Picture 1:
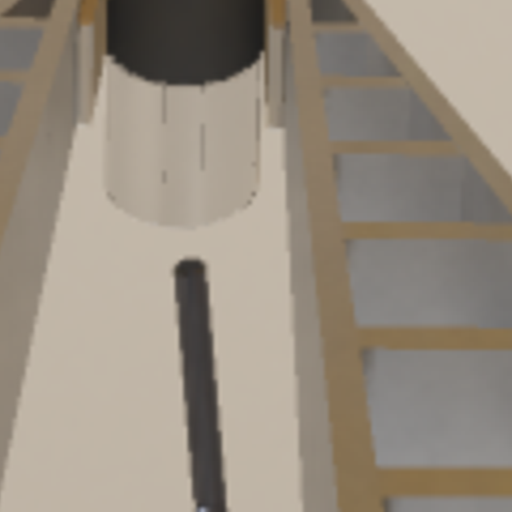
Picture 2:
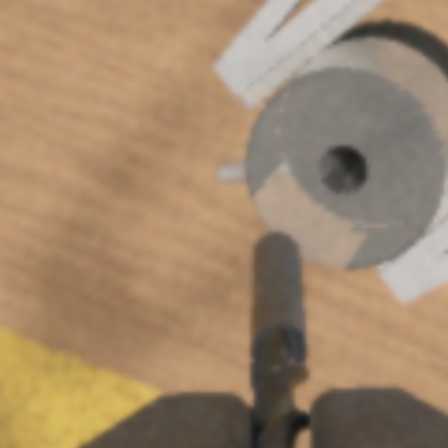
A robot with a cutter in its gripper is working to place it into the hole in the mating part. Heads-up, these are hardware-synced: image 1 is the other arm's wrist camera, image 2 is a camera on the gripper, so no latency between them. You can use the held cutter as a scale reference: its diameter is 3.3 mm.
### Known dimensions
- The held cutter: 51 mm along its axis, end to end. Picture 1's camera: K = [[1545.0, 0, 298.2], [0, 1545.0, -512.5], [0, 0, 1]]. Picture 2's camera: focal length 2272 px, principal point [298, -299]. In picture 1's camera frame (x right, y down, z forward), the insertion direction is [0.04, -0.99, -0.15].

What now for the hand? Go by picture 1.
Swing the cutter's tail end 6.4° left and 9.1° to the far side, pivoting on its leading end. Move the cutter 0.9 mm left and 4.2 mm to the near side. Then slide it straight in.
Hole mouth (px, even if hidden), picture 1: [182, 182]
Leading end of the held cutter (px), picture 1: [189, 264]
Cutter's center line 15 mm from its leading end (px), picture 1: [202, 416]
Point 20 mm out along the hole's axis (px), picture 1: [177, 374]
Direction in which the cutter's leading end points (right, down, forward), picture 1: [-0.09, -1.00, 0.00]
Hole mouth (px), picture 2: [343, 169]
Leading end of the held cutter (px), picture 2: [276, 255]
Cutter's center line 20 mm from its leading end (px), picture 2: [278, 338]
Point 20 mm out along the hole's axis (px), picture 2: [293, 237]
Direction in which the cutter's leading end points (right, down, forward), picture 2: [-0.02, 0.00, 1.00]
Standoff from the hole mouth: 11.4 mm
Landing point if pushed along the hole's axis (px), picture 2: [306, 215]
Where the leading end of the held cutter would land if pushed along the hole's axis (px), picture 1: [192, 157]

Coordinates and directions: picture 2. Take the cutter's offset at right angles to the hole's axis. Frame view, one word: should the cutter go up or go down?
up

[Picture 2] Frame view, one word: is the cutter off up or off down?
down

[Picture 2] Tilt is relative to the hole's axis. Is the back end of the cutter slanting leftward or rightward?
It slants rightward.

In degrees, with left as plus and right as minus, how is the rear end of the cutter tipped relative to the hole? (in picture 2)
-11.1°
